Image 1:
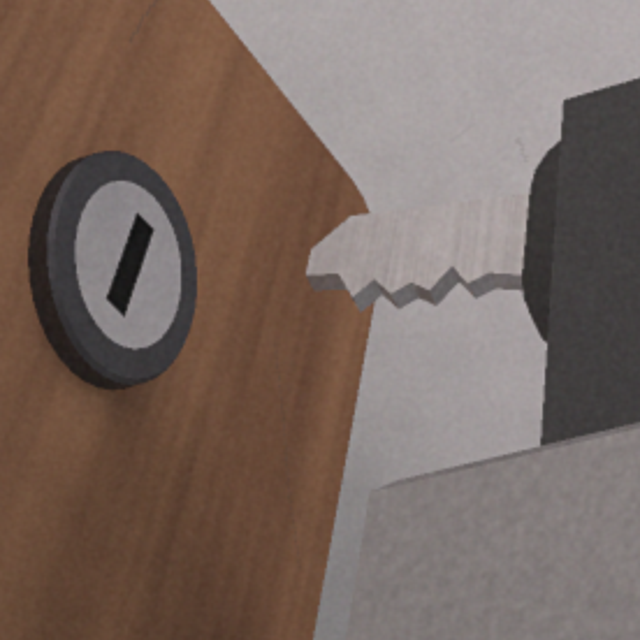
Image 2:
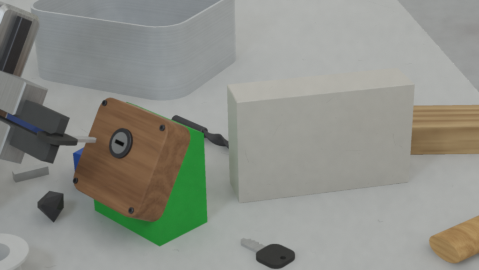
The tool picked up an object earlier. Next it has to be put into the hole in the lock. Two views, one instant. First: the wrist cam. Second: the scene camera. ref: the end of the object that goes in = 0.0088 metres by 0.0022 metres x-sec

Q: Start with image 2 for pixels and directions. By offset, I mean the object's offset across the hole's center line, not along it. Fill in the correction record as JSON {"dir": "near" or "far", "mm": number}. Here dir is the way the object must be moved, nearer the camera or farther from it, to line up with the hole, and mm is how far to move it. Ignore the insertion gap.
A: {"dir": "near", "mm": 4.3}
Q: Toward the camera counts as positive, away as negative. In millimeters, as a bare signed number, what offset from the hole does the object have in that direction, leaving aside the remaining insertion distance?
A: -4.3
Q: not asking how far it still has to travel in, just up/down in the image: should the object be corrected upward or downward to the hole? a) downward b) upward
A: b
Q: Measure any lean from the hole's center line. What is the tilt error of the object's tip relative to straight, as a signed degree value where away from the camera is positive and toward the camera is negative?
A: -2°
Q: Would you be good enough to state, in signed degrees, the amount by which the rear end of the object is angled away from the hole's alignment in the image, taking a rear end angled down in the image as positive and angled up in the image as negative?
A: +11°
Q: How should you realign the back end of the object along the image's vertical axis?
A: Tilt it up
